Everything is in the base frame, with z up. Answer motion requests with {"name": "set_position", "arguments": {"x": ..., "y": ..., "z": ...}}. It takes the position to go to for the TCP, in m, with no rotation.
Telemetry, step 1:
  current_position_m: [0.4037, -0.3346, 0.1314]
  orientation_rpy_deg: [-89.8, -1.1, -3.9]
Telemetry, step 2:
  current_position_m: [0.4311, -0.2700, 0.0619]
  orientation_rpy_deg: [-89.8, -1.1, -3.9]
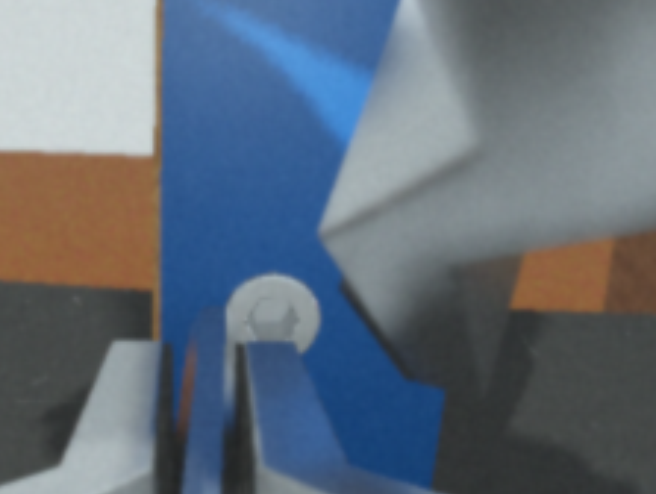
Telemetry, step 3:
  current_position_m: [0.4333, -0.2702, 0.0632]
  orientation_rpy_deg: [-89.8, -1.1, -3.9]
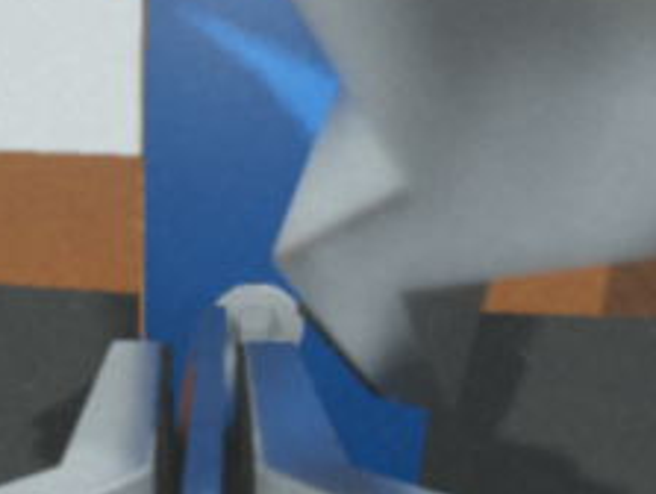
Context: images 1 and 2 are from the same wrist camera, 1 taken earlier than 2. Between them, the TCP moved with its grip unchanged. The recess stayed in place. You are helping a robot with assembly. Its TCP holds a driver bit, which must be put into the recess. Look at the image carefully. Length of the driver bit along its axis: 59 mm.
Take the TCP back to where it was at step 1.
{"name": "set_position", "arguments": {"x": 0.4037, "y": -0.3346, "z": 0.1314}}

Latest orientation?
[-89.8, -1.1, -3.9]
